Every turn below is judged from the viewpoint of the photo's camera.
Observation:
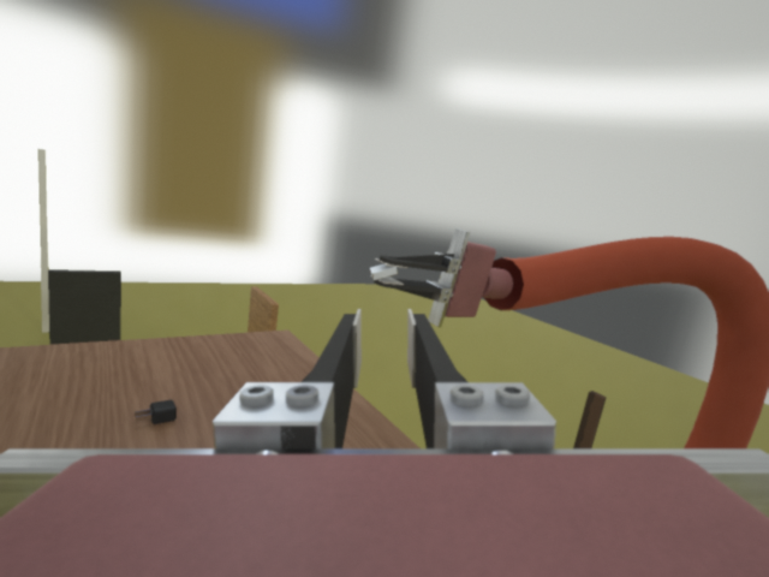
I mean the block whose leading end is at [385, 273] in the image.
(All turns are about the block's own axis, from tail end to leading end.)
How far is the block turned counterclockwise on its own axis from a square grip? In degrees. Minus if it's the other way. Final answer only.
29
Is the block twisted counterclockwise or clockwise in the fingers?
counterclockwise
